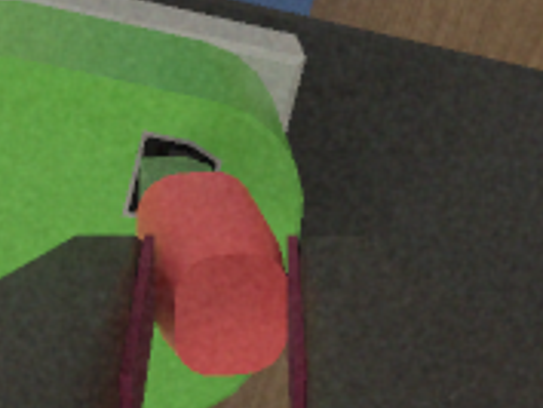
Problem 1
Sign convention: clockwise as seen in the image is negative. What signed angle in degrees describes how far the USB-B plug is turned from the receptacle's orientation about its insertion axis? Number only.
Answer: 13.7

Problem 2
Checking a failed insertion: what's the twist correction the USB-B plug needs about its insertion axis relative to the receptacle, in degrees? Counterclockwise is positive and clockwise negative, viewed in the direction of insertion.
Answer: -13.7°

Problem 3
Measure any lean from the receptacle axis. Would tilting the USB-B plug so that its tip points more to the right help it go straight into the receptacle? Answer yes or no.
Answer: yes

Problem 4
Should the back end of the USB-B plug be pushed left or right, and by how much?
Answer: Left, 6.7°

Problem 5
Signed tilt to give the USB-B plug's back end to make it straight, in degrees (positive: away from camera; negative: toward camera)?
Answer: -2.5°

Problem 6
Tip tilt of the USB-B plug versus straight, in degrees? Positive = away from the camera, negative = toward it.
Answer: -2.5°
